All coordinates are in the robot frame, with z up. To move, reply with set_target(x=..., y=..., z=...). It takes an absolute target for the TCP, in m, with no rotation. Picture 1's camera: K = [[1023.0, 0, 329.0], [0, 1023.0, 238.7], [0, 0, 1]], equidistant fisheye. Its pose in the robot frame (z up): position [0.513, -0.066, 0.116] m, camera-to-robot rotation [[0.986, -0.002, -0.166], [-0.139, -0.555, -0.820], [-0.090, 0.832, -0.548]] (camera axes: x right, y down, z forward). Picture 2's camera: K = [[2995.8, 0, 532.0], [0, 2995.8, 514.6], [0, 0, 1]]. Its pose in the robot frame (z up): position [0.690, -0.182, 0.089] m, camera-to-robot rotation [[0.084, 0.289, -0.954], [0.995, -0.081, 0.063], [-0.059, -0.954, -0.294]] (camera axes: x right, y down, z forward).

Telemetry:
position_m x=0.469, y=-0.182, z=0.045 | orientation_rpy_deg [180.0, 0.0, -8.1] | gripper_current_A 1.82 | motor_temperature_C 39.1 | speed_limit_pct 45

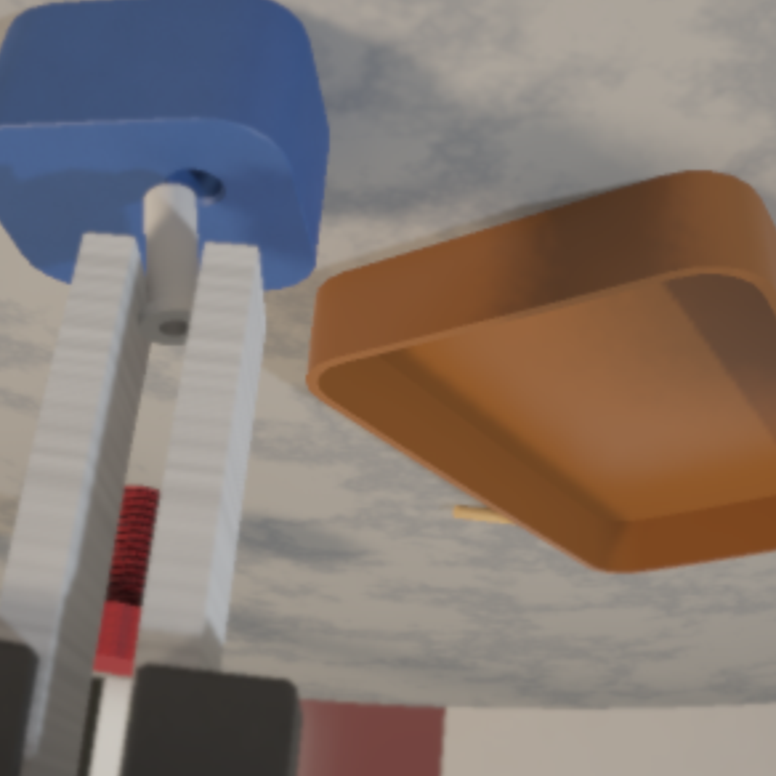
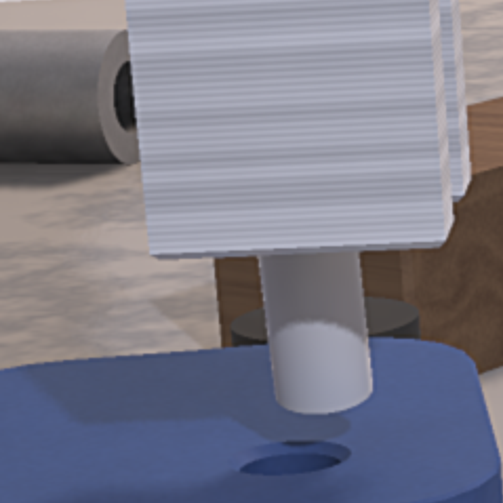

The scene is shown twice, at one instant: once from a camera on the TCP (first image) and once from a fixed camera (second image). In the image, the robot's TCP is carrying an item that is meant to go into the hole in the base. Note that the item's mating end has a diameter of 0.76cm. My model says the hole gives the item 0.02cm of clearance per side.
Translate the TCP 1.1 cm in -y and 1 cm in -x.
set_target(x=0.459, y=-0.193, z=0.045)

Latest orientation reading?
[180.0, 0.0, -8.1]
